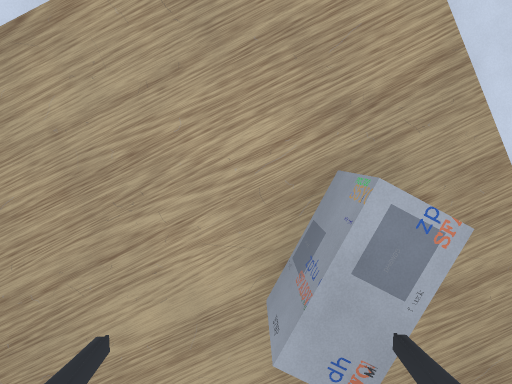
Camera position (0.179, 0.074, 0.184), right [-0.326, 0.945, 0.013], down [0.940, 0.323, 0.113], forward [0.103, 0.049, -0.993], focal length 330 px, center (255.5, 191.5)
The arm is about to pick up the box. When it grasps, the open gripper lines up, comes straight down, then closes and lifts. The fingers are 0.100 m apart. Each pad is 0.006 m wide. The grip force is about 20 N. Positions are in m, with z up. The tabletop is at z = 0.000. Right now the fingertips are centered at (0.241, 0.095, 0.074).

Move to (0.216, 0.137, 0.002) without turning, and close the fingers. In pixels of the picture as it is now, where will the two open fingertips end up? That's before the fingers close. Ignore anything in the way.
(247, 253) and (422, 252)

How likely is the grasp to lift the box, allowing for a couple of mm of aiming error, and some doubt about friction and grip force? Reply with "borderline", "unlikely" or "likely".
likely
